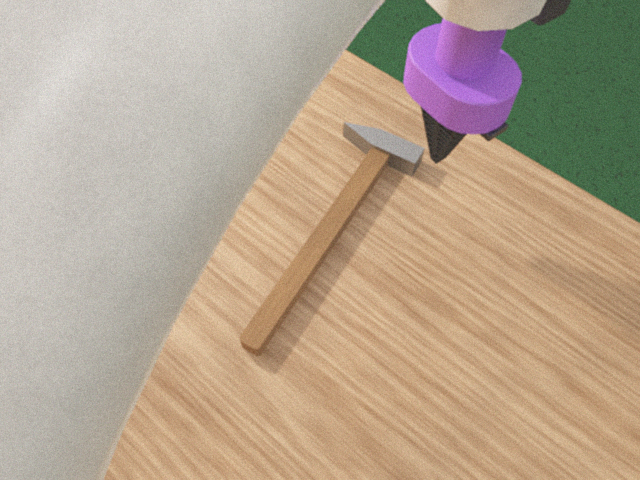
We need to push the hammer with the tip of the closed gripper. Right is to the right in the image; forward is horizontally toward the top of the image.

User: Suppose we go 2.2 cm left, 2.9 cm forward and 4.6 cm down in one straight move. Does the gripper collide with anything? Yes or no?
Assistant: No
